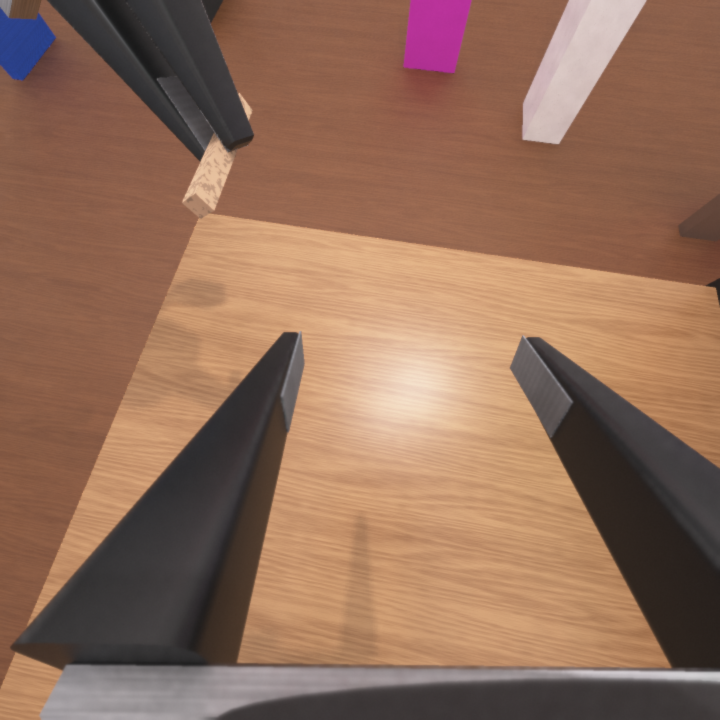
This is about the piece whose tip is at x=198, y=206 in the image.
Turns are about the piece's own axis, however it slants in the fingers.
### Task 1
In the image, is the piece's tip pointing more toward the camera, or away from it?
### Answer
Toward
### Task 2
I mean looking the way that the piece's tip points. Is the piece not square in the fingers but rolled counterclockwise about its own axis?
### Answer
Yes
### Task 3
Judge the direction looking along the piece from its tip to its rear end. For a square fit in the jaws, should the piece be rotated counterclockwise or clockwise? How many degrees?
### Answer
Counterclockwise, 6°
